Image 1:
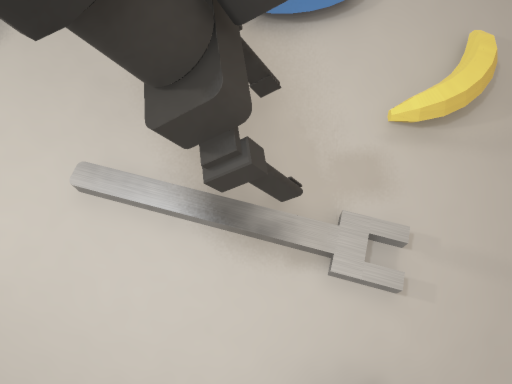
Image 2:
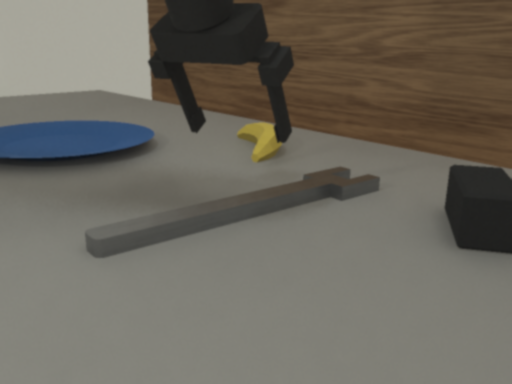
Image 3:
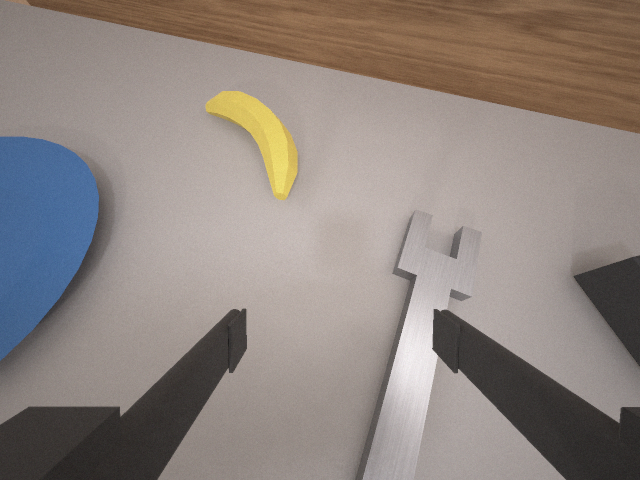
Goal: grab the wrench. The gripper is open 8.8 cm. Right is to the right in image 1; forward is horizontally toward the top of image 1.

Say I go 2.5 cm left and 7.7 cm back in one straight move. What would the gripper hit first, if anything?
Nothing
